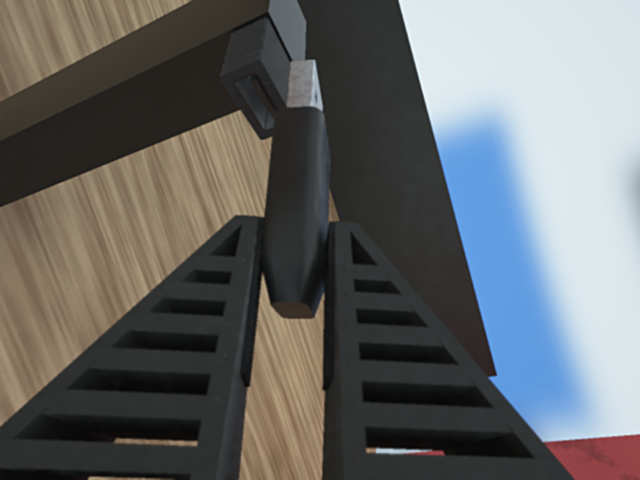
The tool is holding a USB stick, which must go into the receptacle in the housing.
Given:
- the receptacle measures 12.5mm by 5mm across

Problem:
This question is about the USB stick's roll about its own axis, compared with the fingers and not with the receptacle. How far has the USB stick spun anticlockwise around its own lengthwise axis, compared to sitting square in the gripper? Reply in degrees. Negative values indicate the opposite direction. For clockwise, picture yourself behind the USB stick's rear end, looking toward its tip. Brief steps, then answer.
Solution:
Across its tip, its midline runs from (296, 85) to (319, 83)
Square in the fingers, that would run from (295, 83) to (319, 85)
So it's rolled about 12° anticlockwise
Answer: 12
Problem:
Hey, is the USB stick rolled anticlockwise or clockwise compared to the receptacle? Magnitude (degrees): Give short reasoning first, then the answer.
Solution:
Across its tip, its midline runs from (296, 85) to (319, 83)
Matched to the receptacle, that would run from (297, 88) to (318, 81)
So it's rolled about 16° clockwise
Answer: 16° clockwise
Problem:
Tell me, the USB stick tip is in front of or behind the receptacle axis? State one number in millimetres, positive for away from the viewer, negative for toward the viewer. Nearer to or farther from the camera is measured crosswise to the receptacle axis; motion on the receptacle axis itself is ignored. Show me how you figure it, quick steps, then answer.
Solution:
Tip at (307, 84), receptacle at (260, 103)
Gap along the axis ≈ 2.6 mm
Pushed straight in, it lands at (307, 77)
Its miss has a component of 31.6 px toward the viewer
Scale that way ≈ 4.46 px/mm
Offset = 31.6 / 4.46 = 7.1 mm
Answer: -7.1
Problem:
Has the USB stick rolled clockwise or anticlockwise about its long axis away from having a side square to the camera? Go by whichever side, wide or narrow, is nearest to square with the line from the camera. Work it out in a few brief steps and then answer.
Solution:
Across its tip, its midline runs from (296, 85) to (319, 83)
Square to the camera, that would run from (295, 83) to (319, 85)
So it's rolled about 11° anticlockwise
Answer: Anticlockwise
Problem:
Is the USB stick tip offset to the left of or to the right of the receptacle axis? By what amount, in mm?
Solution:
9.0 mm right
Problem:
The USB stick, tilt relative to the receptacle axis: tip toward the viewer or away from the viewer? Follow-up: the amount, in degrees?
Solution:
14° toward
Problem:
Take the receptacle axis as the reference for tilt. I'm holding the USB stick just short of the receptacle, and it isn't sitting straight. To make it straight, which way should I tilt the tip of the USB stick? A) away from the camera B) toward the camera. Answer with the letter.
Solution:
A
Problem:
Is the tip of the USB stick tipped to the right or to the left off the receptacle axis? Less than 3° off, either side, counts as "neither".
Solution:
neither
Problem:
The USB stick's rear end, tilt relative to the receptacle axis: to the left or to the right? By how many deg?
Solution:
0°
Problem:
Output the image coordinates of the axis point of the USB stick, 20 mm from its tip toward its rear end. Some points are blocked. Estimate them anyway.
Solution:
(302, 172)
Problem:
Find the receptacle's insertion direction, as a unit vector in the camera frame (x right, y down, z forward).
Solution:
[0.00, -0.79, 0.61]
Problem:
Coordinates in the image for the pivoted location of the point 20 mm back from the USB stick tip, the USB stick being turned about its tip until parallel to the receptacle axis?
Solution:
(306, 152)
